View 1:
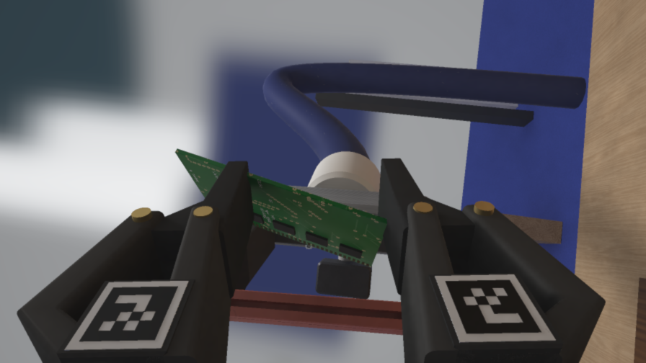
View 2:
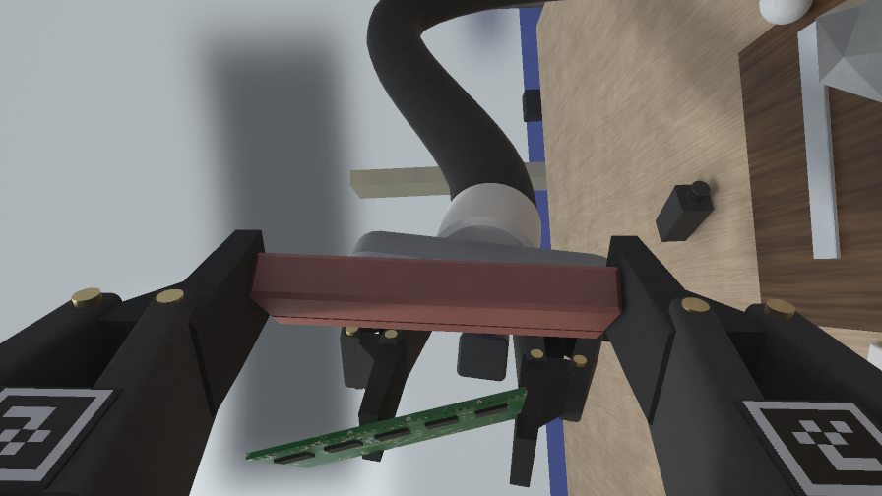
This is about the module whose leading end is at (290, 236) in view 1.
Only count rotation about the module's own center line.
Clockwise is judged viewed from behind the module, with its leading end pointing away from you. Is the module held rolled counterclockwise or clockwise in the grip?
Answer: clockwise
